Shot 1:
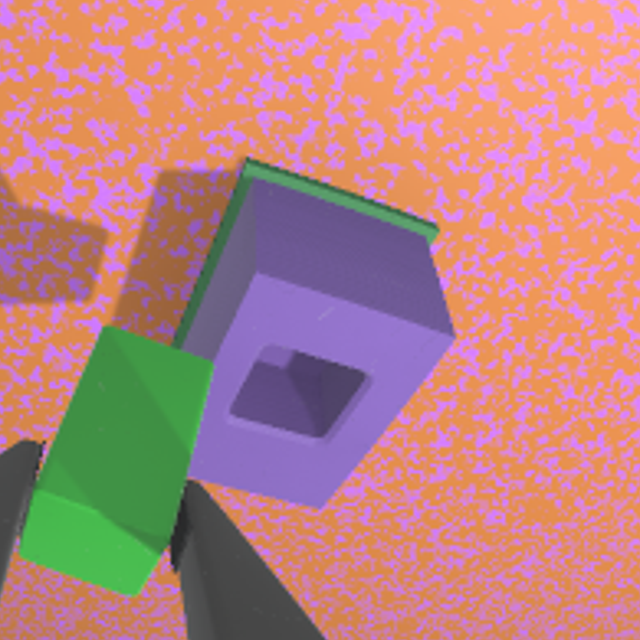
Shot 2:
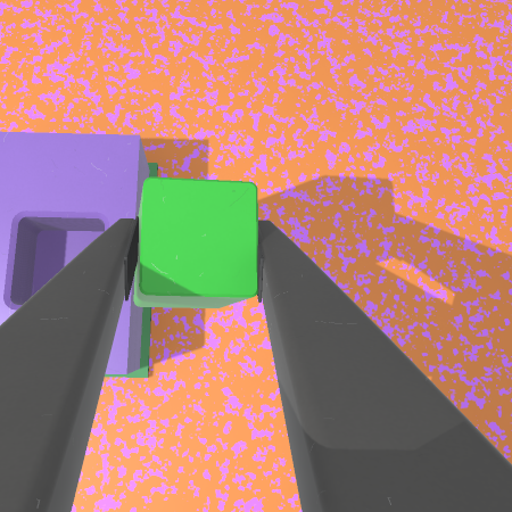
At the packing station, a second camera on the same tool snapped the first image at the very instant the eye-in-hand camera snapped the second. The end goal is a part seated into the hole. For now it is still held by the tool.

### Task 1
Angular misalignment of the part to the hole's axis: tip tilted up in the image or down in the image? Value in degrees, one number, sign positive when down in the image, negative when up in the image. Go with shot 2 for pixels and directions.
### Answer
0
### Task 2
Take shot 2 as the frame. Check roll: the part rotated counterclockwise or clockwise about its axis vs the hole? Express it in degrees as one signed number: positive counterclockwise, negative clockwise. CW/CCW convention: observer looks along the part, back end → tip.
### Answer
+1
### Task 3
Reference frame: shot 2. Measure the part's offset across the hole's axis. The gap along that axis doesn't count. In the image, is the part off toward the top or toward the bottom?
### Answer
Bottom
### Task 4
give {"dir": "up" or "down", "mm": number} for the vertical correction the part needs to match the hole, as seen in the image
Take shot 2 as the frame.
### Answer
{"dir": "up", "mm": 2.0}
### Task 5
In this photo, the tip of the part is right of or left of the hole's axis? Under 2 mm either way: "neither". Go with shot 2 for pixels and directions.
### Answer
right
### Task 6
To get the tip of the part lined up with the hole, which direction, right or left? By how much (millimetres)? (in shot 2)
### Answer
42.4 mm left
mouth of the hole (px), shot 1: [296, 399]
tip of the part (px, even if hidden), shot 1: [145, 380]
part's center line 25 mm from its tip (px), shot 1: [121, 452]
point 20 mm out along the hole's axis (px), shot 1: [298, 455]
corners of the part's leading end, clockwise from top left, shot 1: [105, 323], [213, 362], [181, 431], [84, 396]
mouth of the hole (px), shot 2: [57, 260]
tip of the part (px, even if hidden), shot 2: [179, 262]
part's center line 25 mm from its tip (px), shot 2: [188, 251]
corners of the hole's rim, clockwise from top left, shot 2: [17, 215], [104, 217], [98, 306], [7, 304]
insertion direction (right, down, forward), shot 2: [-0.01, 0.28, 0.96]
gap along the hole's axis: 9.0 mm
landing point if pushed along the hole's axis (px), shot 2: [180, 265]
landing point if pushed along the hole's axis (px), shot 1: [149, 356]
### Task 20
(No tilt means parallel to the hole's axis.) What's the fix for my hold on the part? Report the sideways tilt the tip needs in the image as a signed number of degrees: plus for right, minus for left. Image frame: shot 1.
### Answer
-7°
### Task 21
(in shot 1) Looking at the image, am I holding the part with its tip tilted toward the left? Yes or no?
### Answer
No
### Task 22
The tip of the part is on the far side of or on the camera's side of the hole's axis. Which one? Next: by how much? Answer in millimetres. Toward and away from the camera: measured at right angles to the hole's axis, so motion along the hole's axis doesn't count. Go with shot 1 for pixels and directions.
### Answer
13.7 mm to the camera's side
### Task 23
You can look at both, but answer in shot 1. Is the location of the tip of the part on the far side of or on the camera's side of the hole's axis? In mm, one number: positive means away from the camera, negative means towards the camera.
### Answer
-13.7
